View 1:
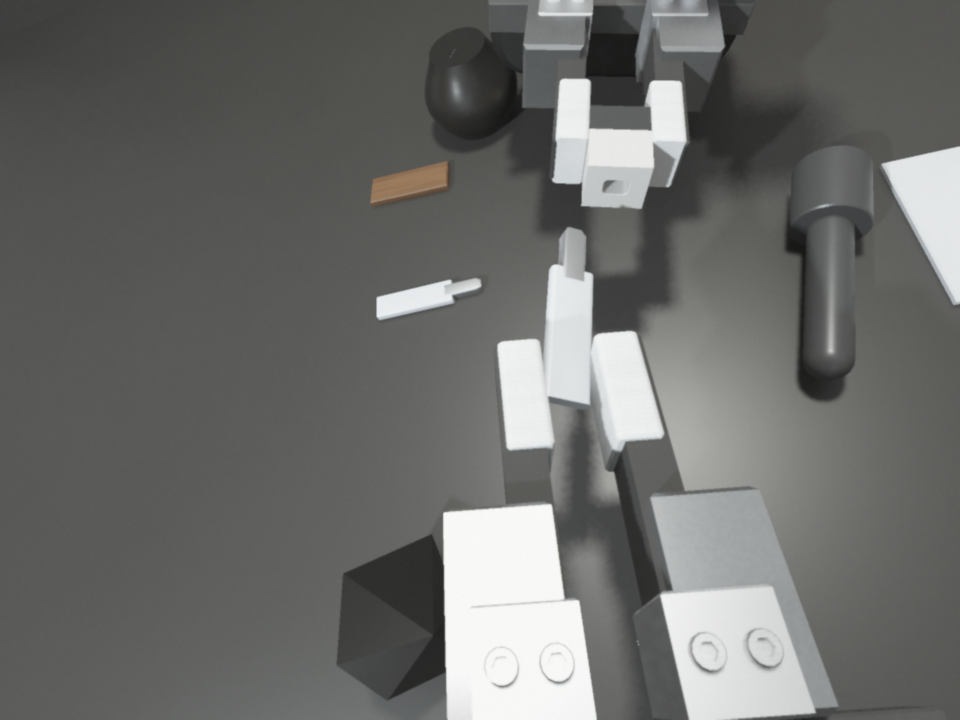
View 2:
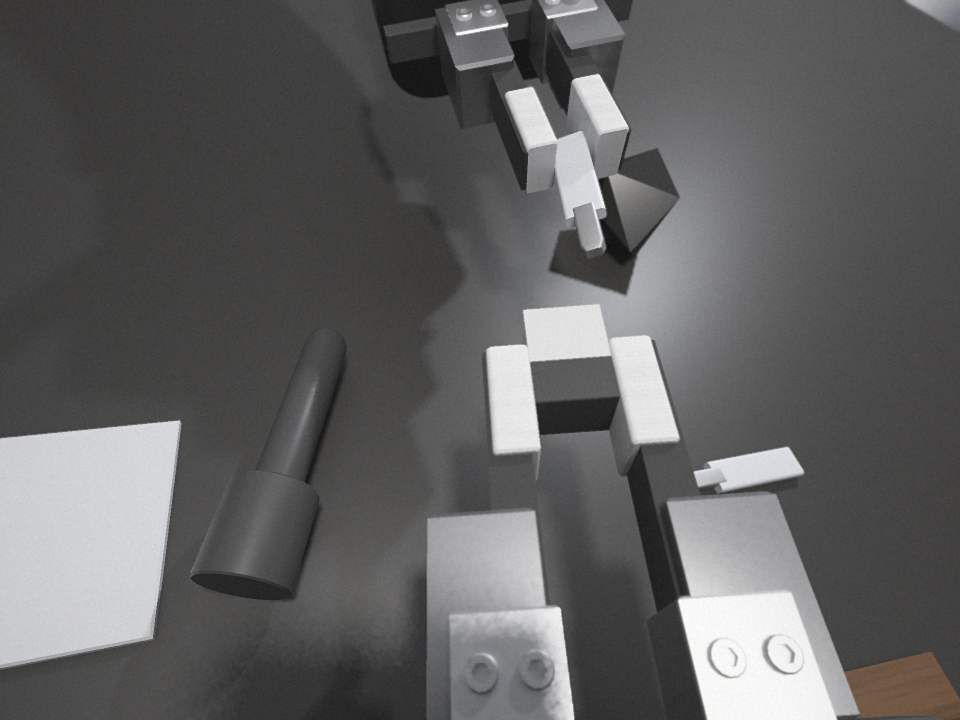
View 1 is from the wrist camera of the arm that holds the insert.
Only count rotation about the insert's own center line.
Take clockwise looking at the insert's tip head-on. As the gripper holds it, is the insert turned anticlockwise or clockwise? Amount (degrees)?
17 degrees anticlockwise
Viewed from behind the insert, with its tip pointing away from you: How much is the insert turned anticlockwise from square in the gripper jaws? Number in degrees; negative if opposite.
-17
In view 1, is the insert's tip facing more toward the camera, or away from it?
Away
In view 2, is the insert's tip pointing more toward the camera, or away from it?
Toward
